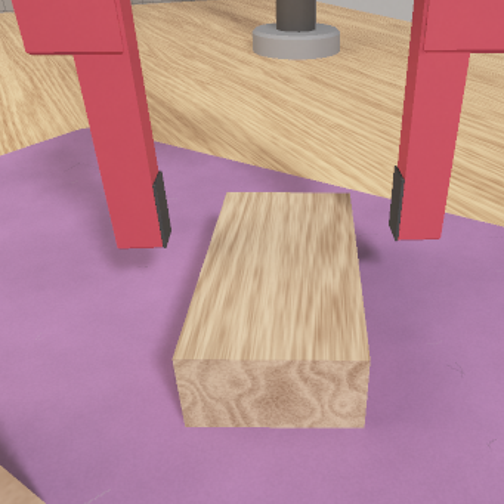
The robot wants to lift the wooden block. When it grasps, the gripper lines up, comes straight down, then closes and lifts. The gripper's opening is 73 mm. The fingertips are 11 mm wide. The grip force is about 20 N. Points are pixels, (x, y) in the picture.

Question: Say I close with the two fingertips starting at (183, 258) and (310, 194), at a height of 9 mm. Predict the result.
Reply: It slips out as the fingers close.
